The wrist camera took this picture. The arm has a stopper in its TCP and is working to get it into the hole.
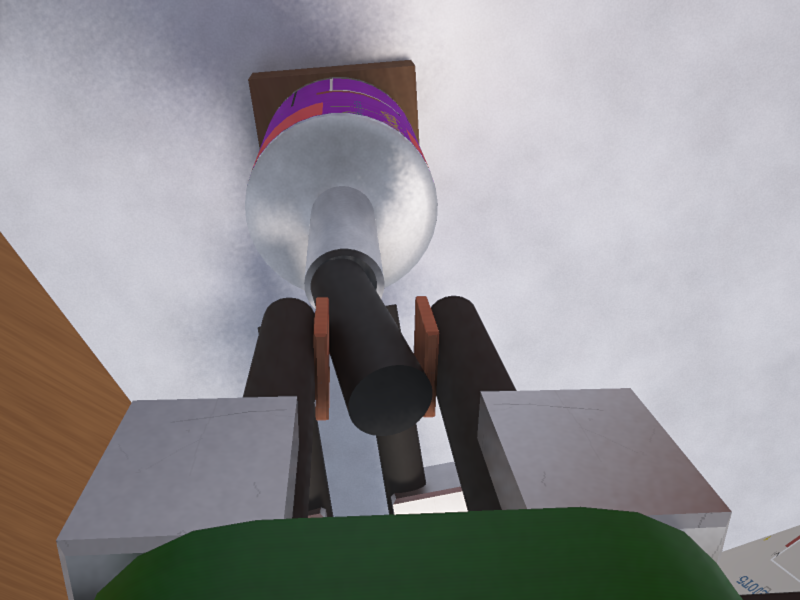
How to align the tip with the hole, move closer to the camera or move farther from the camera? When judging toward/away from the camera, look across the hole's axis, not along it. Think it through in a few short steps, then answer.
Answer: Tip at [338, 284], hole at [344, 285]
Gap along the axis ≈ 1.5 mm
Pushed straight in, it lands at [338, 281]
Its miss has a component of 4.0 px closer to the camera
Scale that way ≈ 3.79 px/mm
Offset = 4.0 / 3.79 = 1.1 mm
Answer: Farther
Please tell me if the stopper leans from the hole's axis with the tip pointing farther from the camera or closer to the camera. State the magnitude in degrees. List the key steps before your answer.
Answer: Tip at [338, 284]
30 mm back along its center line: [370, 354]
If it were straight, that would be at [339, 352]
The difference has a component of 4.7 px farther from the camera
At about 4.33 px/mm, that's 4.7 / 4.33 = 1.1 mm
Its back end leans asin(1.1 / 30) = 2° that way, so its tip points closer to the camera
Answer: 2° closer
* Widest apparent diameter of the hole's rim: 65 px
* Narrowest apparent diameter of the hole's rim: 58 px
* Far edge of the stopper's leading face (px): [339, 309]
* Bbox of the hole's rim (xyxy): [311, 255, 376, 313]
